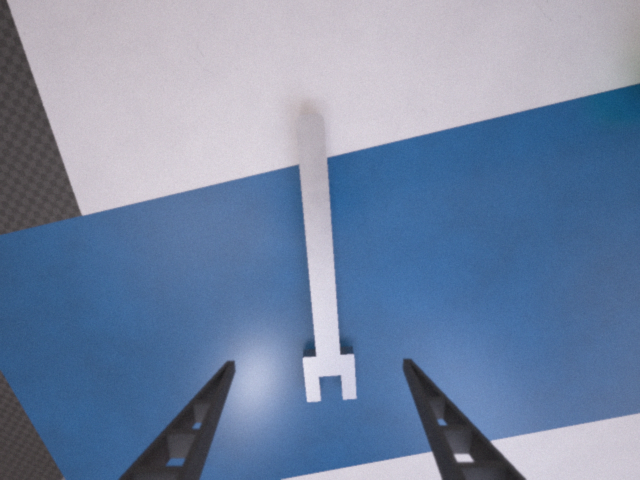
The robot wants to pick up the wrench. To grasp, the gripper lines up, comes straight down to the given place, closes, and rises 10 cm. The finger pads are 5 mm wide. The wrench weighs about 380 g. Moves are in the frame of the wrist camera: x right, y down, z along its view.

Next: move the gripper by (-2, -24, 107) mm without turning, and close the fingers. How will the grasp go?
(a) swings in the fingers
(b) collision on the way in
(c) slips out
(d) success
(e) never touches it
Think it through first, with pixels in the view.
Open fingertips: (272, 271) and (360, 270)
Their height above the table: 15 mm
Way in: clear.
Between the pads: nothing. They close 4 mm short of it.
Answer: e

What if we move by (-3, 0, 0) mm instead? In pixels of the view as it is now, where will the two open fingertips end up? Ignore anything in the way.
(226, 365) and (393, 363)

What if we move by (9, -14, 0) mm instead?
(260, 328) and (428, 326)

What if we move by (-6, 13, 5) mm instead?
(223, 393) and (384, 391)

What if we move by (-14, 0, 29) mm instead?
(222, 340) and (356, 339)

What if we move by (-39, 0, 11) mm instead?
(146, 355) and (300, 353)

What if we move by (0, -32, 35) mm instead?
(254, 271) and (383, 269)

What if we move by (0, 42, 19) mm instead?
(247, 446) and (391, 444)

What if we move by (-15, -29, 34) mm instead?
(221, 276) and (352, 275)
